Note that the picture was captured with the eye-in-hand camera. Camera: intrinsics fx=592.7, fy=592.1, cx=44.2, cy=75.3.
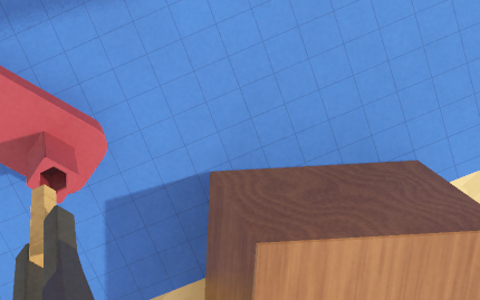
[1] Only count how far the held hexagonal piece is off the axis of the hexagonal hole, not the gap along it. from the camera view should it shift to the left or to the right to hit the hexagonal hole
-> to the right
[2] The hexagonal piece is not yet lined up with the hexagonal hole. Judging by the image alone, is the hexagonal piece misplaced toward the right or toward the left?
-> Toward the left
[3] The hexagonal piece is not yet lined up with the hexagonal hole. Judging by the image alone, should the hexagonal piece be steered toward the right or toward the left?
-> Toward the right
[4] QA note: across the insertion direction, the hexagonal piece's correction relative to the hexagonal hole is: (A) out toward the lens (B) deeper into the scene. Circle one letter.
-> B
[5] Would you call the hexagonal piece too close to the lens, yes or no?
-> Yes
